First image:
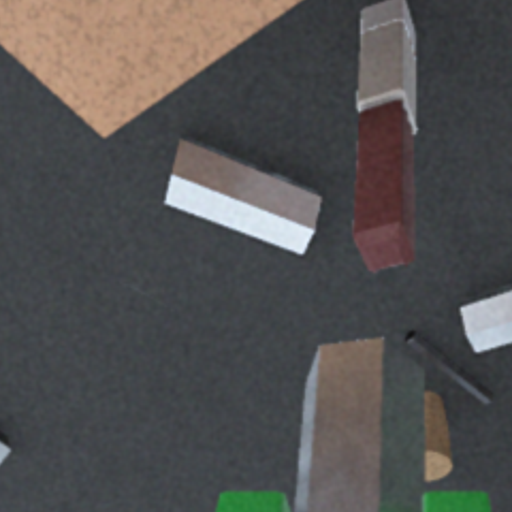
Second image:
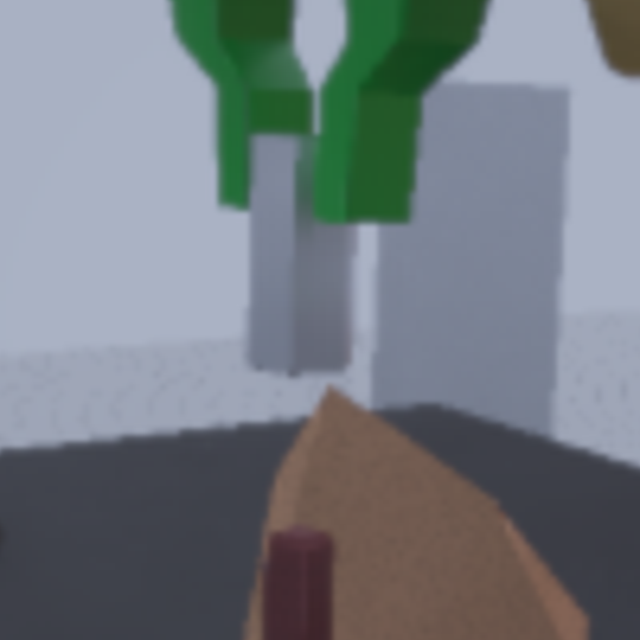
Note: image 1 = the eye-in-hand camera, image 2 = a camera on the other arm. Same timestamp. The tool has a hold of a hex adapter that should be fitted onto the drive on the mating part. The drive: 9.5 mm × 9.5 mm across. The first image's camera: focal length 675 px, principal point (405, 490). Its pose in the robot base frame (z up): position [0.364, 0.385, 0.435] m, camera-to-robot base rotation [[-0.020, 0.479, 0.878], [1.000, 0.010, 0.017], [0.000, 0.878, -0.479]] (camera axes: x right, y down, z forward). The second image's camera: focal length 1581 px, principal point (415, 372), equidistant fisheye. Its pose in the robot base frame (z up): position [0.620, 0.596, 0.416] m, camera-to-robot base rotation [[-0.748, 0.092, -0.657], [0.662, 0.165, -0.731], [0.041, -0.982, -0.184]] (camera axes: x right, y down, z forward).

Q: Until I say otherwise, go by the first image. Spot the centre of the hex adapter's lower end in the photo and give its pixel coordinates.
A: (364, 374)
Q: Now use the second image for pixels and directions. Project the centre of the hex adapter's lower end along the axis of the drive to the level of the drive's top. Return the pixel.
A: (296, 526)
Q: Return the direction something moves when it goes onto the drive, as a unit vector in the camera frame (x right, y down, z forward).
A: [-0.04, 0.98, 0.18]
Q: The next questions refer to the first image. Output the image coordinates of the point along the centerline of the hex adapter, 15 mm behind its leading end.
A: (361, 452)
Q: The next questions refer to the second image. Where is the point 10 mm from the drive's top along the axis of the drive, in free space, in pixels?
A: (301, 476)
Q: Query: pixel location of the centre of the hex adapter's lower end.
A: (300, 366)
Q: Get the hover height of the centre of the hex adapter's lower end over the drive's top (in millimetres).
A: 29.2
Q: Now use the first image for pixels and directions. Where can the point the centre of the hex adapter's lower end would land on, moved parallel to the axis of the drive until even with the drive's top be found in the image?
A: (368, 248)
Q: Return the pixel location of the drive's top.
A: (384, 254)
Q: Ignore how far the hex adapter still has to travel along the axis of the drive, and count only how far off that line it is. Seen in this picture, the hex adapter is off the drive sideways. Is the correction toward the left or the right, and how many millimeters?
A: Toward the right, 2.9 mm
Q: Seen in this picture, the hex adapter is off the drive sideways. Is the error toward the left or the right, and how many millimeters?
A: Toward the left, 2.9 mm
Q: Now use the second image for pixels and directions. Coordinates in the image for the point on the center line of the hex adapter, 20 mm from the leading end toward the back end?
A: (303, 253)
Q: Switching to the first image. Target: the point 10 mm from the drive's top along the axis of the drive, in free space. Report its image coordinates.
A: (383, 294)
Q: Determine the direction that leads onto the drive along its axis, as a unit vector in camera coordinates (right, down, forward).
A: [0.00, -0.88, 0.48]
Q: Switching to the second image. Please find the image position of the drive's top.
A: (300, 531)
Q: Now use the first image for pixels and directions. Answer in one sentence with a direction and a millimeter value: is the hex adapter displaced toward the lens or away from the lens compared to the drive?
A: It is displaced 1.2 mm toward the lens.
